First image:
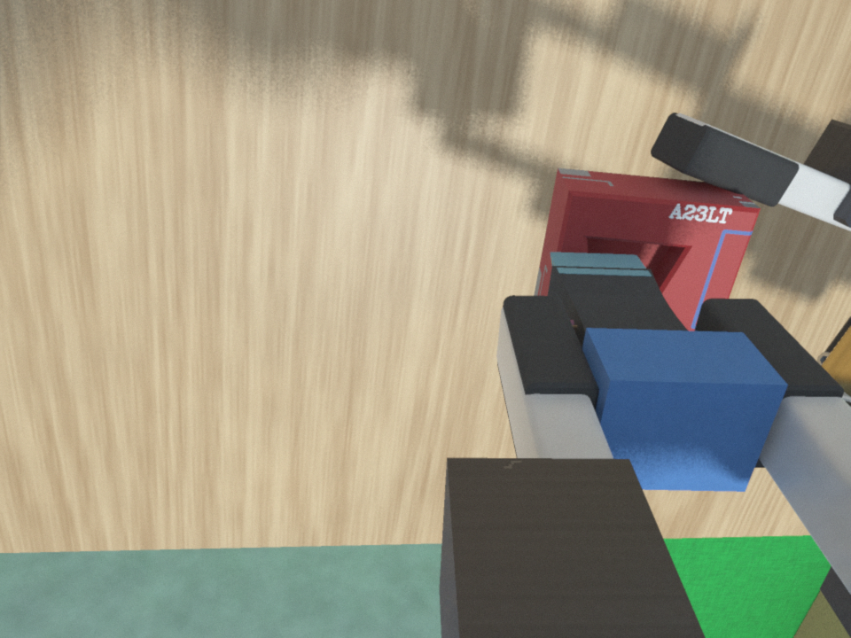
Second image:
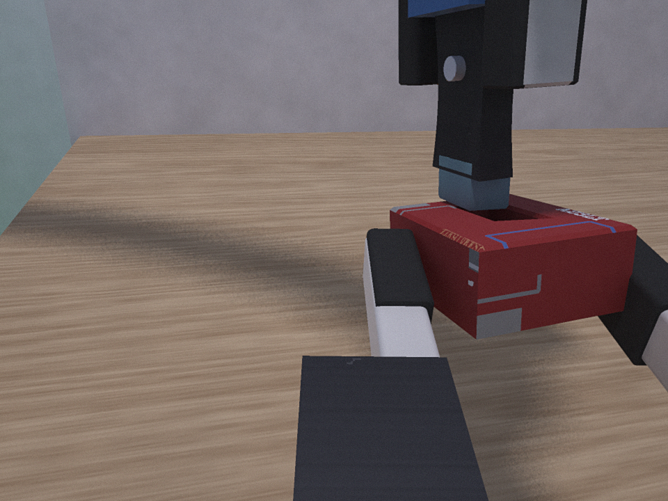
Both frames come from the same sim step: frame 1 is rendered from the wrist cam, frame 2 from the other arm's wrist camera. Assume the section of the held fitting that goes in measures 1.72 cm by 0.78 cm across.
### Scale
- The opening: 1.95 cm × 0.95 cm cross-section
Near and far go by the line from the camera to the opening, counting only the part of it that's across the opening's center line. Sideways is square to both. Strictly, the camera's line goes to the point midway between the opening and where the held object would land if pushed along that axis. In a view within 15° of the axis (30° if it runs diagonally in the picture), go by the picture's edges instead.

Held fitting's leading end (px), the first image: (589, 270)
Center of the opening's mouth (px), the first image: (631, 266)
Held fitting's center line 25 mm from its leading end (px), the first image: (625, 335)
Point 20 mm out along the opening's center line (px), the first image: (659, 313)
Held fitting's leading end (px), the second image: (468, 201)
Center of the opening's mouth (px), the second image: (496, 210)
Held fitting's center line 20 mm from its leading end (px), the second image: (472, 108)
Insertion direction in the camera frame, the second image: [0.05, 0.96, 0.28]
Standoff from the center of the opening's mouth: 0.6 mm
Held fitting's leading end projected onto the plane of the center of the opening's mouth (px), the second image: (468, 204)
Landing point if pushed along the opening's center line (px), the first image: (588, 269)
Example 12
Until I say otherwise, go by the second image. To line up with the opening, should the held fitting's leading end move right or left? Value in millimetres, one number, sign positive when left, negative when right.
-5.7
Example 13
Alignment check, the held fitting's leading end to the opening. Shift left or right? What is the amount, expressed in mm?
5.7 mm right
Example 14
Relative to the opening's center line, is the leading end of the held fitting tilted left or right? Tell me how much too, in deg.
1 degree left
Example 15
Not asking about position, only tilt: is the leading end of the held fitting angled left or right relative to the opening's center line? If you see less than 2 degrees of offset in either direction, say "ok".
ok
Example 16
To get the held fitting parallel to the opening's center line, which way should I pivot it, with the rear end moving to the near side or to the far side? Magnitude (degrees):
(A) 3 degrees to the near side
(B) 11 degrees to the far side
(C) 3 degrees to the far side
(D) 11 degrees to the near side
C
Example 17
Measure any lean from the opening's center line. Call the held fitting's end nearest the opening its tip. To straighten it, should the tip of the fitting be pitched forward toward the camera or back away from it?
The tip should be pitched forward toward the camera.
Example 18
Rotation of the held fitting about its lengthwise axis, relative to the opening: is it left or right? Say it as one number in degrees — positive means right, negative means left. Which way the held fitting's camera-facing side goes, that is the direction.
2
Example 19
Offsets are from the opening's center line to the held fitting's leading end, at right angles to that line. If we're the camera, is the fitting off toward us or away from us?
away from us
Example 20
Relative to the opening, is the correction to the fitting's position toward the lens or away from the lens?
Toward the lens
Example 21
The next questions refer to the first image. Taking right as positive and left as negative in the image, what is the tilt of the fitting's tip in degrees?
-2°
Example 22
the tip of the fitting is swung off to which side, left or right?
left
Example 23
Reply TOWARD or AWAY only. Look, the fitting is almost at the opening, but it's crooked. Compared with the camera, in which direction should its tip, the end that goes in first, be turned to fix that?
AWAY
